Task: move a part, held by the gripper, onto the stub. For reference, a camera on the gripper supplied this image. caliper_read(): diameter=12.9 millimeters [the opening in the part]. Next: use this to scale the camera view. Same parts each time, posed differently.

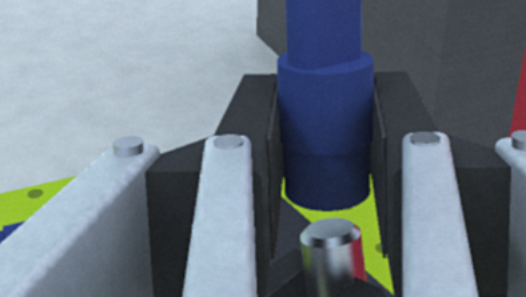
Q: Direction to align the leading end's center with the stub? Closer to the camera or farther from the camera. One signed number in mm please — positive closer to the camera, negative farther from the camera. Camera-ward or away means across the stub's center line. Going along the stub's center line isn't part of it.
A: 1.8
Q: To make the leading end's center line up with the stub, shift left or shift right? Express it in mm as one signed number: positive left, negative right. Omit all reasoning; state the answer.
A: 0.4
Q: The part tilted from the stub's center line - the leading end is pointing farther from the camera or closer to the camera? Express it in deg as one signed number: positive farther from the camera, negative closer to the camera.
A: 5
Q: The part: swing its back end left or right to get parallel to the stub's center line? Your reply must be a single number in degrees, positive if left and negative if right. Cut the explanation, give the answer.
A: 5
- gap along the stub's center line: 6.7 mm

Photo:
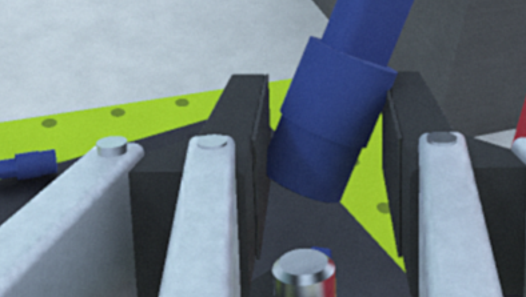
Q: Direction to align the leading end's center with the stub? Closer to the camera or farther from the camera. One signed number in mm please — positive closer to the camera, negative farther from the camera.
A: 4.5
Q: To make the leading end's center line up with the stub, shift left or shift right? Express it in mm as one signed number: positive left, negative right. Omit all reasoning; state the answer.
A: 0.2
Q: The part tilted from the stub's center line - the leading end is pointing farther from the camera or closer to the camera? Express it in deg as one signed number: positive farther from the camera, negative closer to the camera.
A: -10
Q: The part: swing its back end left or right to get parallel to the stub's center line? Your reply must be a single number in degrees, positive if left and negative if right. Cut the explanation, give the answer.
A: 25
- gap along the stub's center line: 14.0 mm

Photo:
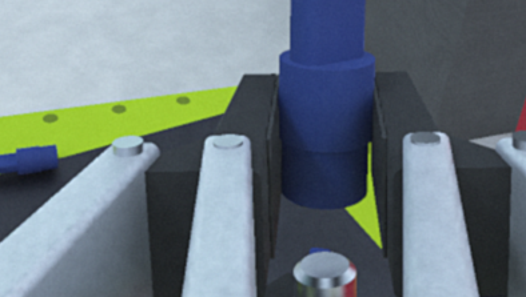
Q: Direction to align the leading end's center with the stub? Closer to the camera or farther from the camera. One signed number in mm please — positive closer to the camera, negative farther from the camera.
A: 5.5
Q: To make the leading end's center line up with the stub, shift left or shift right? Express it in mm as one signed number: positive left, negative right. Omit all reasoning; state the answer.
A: 0.2
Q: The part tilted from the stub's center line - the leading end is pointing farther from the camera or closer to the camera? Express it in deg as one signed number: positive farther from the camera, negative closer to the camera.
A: -2
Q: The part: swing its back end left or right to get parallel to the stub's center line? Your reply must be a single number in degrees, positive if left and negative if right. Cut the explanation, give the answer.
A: 2
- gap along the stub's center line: 12.5 mm

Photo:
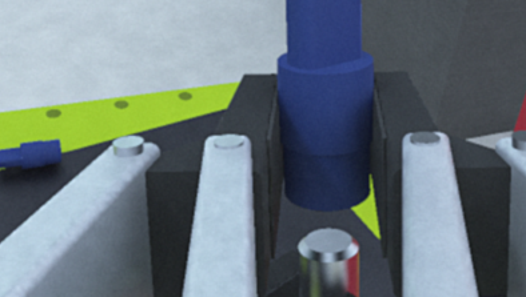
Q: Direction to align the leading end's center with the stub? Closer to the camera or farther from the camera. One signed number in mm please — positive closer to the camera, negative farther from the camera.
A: 0.0
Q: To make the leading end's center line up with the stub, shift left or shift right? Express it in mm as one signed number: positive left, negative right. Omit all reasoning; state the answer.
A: 0.0
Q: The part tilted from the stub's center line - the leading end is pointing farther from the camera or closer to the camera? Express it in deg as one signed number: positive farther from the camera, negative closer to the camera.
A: 0
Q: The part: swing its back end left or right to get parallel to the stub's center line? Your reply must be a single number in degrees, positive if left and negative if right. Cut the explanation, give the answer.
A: 0
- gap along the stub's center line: 10.4 mm

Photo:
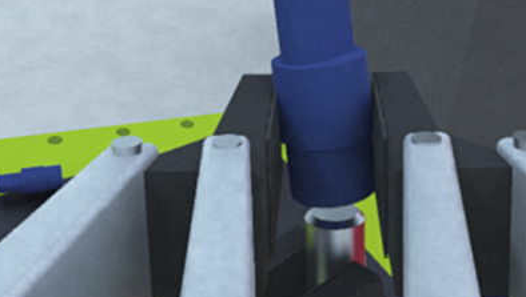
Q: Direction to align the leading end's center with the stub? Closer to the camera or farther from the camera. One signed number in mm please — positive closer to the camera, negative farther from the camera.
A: -3.2
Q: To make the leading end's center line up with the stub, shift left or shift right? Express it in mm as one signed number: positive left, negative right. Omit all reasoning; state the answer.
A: -0.1
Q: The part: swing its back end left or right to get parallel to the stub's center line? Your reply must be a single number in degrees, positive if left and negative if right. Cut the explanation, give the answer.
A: -5
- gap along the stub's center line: 5.7 mm

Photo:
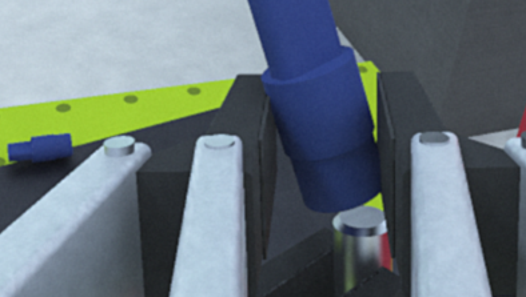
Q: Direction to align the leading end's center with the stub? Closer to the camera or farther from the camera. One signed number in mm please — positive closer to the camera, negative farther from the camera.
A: -3.5
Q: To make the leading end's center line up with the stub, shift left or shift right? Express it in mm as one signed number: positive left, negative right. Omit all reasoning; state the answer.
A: -3.4
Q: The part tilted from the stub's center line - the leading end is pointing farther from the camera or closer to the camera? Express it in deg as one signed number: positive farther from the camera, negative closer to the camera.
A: 2
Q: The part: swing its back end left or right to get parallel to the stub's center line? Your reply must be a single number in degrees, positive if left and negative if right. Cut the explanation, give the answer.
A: -15
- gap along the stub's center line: 7.4 mm

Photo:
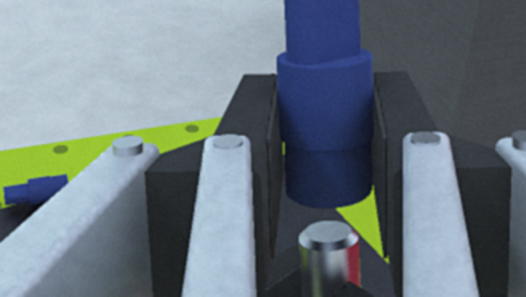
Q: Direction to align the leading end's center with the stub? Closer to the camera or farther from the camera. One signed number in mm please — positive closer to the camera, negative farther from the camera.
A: -2.6
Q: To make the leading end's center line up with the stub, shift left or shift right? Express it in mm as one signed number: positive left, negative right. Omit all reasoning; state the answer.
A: 0.6
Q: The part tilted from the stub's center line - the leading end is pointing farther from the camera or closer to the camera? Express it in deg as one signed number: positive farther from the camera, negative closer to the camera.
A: 0
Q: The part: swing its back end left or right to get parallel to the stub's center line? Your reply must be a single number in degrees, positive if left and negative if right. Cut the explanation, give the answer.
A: 1
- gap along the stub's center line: 9.6 mm

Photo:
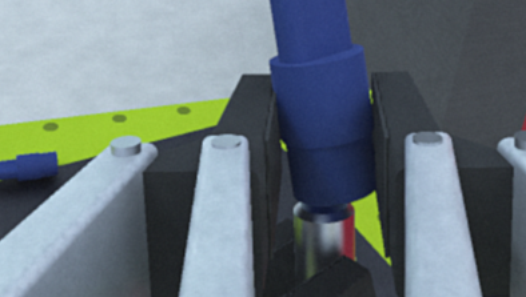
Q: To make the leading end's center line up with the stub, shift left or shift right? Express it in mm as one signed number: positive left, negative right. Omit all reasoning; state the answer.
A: 2.5
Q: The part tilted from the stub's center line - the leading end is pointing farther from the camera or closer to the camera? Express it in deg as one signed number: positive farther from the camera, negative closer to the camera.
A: -3
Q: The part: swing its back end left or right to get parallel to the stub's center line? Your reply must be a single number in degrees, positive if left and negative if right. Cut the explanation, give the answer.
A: -7
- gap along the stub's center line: 2.9 mm
